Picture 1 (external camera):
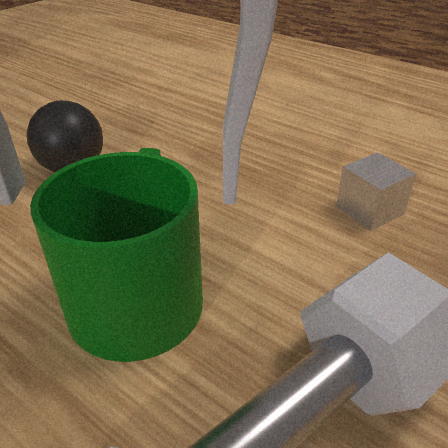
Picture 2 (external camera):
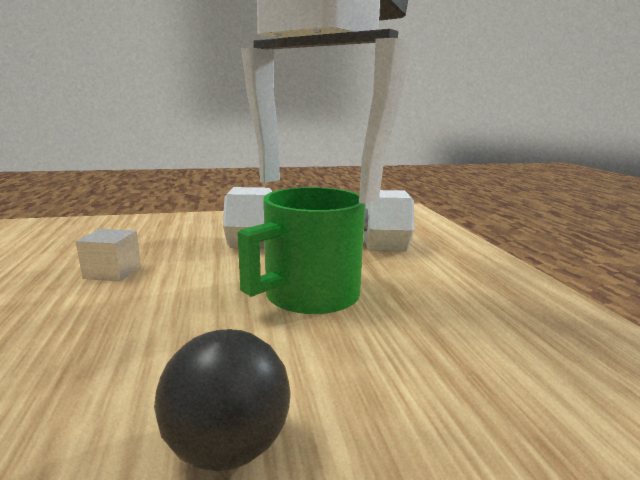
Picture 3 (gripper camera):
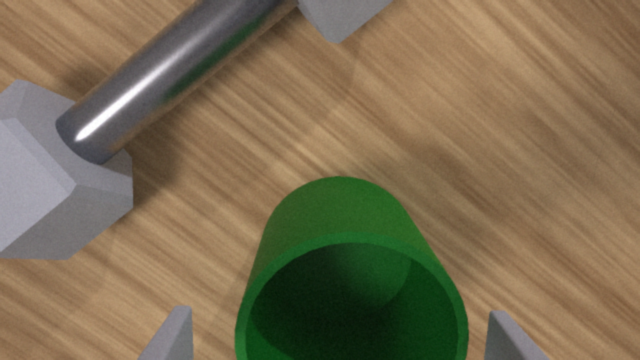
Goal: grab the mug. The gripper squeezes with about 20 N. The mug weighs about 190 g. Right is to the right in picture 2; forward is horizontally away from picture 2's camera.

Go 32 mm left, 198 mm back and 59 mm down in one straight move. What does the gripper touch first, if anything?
The mug
